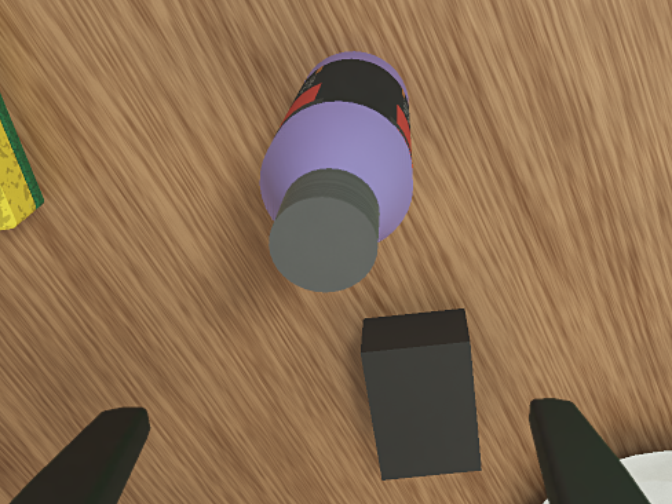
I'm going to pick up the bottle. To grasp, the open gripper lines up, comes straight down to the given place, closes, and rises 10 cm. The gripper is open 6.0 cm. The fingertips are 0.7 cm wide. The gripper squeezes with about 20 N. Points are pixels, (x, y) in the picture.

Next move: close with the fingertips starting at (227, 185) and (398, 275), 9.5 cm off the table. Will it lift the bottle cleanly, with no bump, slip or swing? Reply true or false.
false
